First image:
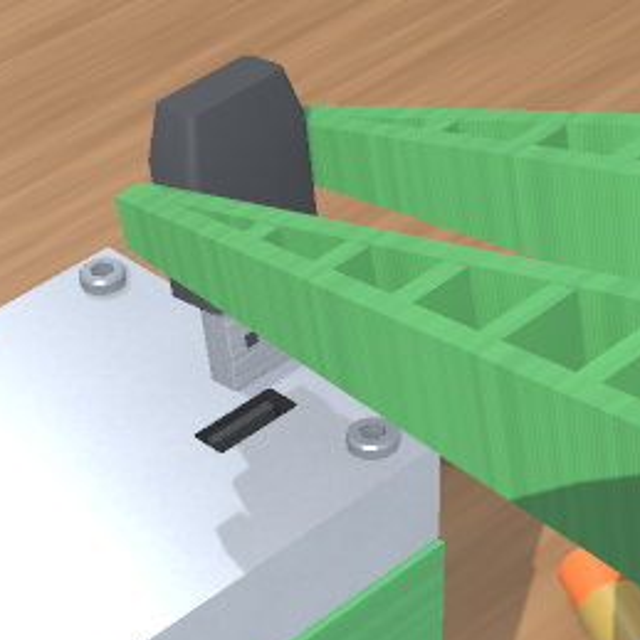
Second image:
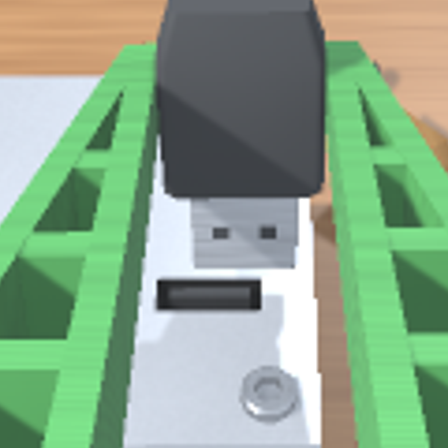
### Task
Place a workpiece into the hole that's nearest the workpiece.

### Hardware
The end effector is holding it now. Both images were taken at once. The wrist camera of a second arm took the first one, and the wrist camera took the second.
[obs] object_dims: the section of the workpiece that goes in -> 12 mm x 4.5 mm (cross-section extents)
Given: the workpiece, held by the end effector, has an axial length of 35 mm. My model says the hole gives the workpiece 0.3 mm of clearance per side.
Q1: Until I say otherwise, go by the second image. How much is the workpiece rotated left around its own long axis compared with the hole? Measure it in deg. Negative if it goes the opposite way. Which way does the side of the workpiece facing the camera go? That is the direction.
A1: -1

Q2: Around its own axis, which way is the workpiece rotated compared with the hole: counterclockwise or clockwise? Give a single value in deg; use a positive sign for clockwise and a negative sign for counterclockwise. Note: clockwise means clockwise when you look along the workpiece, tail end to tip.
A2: -1
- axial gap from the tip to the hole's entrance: 4.9 mm

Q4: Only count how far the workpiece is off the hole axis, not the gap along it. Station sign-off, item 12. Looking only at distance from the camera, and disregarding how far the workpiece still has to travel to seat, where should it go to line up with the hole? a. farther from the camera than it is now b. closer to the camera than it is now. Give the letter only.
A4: b
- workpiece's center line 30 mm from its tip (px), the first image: [226, 129]
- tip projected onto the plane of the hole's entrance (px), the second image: [246, 282]
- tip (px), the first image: [261, 364]
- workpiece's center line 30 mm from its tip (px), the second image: [240, 40]
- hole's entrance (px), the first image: [245, 420]
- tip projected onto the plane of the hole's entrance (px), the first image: [263, 396]
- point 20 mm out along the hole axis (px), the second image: [202, 176]

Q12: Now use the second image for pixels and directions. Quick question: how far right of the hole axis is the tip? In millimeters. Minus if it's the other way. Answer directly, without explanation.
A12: 4.5

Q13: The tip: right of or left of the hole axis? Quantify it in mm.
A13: right, 4.5 mm

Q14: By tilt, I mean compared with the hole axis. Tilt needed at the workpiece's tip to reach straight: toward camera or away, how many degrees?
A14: Away, 6°

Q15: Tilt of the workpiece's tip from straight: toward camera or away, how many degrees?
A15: Toward, 6°
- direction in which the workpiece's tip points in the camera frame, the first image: [0.15, 0.74, 0.65]
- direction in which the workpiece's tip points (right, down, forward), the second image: [0.01, 0.84, 0.54]
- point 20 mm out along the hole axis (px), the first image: [236, 278]
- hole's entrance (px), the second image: [208, 294]
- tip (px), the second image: [245, 256]

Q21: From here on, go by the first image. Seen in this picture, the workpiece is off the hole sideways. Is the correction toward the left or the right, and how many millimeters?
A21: Toward the left, 2.2 mm

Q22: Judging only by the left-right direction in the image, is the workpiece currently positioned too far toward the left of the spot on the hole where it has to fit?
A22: No
